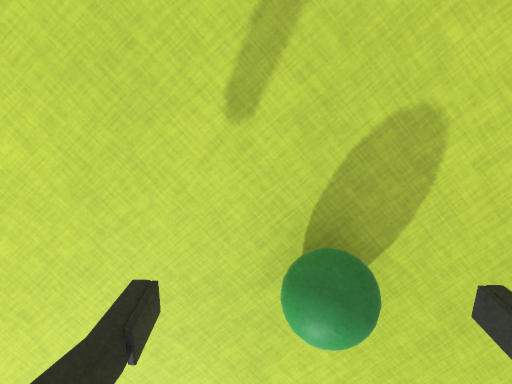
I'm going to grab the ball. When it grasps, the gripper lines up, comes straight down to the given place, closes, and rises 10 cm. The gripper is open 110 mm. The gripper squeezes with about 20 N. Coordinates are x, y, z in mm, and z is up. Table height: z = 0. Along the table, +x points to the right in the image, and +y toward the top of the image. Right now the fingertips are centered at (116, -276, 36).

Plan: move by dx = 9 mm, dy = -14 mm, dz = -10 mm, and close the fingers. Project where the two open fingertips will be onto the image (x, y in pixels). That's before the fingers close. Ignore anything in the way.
(193, 311) and (475, 316)

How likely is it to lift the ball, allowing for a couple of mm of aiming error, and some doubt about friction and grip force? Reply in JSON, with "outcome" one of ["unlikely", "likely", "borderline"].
{"outcome": "borderline"}

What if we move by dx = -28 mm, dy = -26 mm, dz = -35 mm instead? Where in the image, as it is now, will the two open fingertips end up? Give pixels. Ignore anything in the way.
(127, 300) and (359, 304)
